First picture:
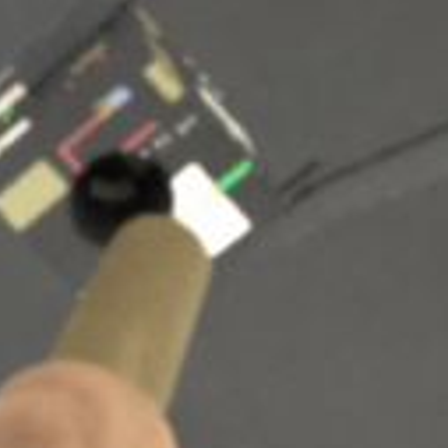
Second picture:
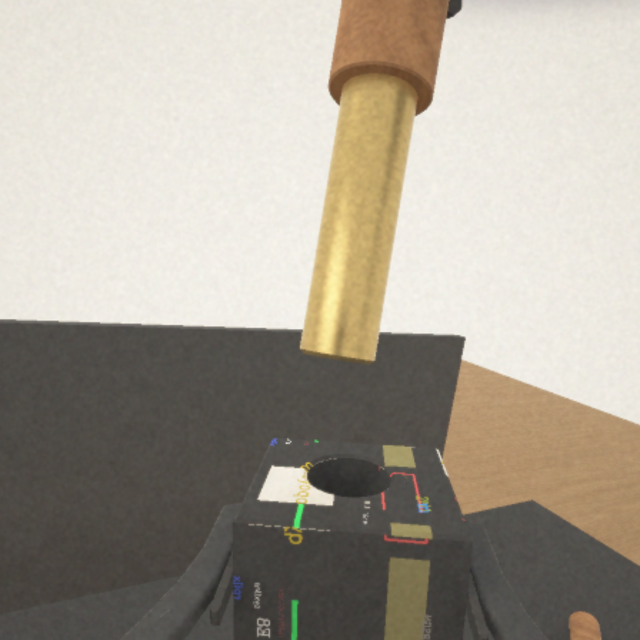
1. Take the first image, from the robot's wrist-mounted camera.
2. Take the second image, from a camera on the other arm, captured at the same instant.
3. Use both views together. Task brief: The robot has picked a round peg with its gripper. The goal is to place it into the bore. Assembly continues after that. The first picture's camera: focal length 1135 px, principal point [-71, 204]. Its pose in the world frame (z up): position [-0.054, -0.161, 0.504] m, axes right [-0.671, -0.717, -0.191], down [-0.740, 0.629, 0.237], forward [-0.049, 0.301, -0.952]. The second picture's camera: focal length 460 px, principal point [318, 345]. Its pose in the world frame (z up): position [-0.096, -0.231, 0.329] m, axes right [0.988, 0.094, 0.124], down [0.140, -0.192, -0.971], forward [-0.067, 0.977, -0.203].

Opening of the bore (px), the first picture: [122, 203]
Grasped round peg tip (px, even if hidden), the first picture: [160, 259]
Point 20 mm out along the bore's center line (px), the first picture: [126, 234]
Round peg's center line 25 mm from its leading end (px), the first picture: [134, 319]
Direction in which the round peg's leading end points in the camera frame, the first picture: [0.34, -0.34, 0.87]
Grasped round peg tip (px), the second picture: [336, 358]
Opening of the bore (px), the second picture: [348, 473]
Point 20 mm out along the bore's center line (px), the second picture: [352, 400]
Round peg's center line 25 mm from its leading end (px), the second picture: [353, 255]
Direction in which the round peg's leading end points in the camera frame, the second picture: [-0.16, 0.99, 0.01]
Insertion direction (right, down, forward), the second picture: [-0.03, 0.98, 0.20]
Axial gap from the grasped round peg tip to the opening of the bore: 31 mm
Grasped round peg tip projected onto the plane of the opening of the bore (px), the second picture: [332, 479]
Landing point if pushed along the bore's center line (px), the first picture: [149, 206]
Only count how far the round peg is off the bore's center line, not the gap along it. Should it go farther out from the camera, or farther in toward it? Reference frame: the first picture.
Farther in toward the camera, 2 mm.
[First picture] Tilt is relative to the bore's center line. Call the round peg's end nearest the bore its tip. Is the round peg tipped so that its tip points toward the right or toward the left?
Its tip points toward the right.
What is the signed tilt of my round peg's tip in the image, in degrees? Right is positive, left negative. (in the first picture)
14°
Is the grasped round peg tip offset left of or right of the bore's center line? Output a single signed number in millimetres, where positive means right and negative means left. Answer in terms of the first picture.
5
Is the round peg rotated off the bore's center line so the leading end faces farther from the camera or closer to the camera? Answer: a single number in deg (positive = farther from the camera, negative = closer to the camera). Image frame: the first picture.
-1
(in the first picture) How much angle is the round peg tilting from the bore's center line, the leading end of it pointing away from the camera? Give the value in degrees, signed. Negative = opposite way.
-1
